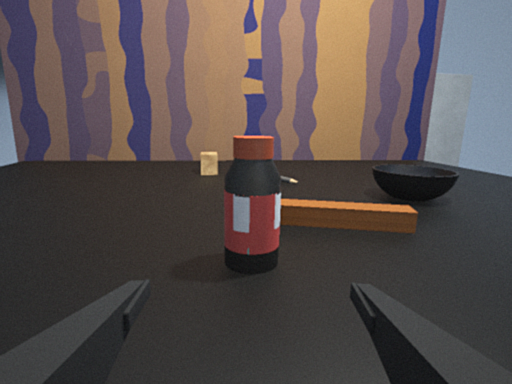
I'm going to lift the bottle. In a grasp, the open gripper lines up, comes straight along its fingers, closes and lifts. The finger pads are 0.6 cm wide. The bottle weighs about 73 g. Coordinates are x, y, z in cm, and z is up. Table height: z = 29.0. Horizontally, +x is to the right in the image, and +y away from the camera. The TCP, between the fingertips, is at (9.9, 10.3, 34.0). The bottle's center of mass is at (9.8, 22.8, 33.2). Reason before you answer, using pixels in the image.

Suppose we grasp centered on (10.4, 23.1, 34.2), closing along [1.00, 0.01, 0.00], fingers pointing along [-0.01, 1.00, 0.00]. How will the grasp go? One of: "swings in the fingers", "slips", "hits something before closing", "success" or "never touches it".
Open fingertips: (215, 193) and (305, 195)
Their height above the table: 5.2 cm
Way in: clear.
The fingers overlap it by 2.3 cm from their tips.
Width at the pads: 4.0 cm
Once gripped, the pads press on it head-on.
Weight: about 73 g
Center of mass: (252, 208)
The pads can hold that.
Answer: success
